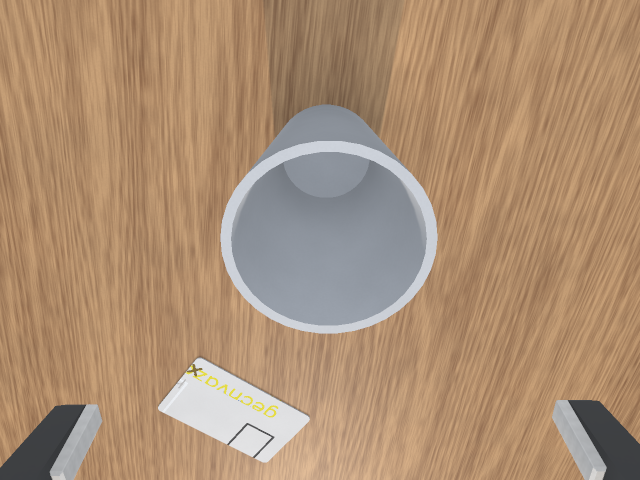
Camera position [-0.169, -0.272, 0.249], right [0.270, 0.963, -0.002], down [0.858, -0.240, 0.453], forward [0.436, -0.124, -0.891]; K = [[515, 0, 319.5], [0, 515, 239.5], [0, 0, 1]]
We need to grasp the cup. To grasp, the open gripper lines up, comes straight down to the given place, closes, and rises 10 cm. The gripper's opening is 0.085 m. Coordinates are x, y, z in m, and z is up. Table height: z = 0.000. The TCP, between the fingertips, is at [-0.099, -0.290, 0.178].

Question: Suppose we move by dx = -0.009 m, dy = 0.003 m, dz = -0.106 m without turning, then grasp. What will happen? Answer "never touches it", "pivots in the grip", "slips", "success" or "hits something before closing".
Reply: success

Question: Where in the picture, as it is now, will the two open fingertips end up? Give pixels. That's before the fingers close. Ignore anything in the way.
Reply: [207, 173] and [442, 170]
